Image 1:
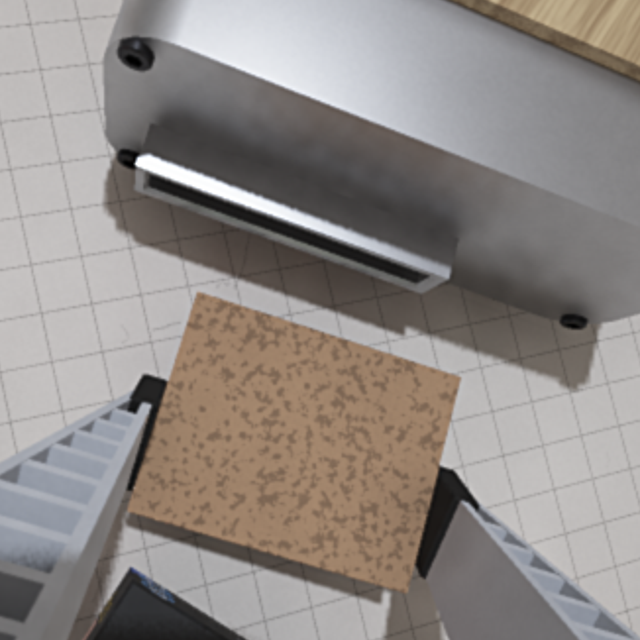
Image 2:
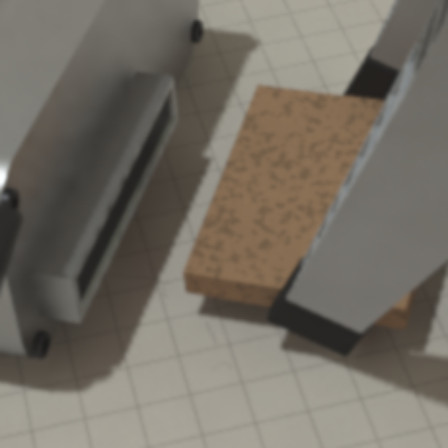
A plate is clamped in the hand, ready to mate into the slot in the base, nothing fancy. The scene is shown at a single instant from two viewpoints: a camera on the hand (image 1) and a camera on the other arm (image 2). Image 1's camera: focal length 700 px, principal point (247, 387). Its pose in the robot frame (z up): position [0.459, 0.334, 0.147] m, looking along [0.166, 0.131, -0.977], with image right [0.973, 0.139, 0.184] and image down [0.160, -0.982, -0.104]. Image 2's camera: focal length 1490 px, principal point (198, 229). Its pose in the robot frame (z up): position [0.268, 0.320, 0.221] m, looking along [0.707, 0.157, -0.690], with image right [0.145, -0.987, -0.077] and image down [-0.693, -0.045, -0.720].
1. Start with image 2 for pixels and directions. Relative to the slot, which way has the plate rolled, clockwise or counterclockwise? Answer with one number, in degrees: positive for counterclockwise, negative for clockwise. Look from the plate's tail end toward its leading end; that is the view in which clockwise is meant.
3

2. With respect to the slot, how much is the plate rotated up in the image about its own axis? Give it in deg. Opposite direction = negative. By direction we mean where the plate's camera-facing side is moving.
-3

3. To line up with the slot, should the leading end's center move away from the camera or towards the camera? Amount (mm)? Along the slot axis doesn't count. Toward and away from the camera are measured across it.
Towards, 16 mm

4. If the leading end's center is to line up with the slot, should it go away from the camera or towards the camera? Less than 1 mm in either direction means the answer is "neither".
Towards
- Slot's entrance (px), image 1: (289, 234)
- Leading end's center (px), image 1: (328, 337)
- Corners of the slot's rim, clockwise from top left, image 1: (148, 174), (432, 278), (416, 287), (146, 190)
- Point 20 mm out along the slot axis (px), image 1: (260, 330)
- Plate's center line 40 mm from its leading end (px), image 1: (273, 528)
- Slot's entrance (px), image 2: (129, 192)
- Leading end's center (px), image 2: (223, 183)
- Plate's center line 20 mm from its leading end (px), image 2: (315, 197)
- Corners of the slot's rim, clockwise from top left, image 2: (170, 91), (173, 118), (83, 306), (77, 279)
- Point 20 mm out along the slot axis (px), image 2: (223, 207)
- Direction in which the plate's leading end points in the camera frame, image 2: [-0.95, -0.15, 0.26]
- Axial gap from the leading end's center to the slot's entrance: 15 mm
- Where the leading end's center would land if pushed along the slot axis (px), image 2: (155, 173)
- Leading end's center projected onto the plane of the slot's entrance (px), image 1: (347, 269)

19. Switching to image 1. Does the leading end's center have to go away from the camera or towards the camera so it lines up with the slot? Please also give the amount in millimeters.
Towards, 10 mm

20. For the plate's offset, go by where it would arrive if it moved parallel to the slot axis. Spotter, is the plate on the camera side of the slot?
No
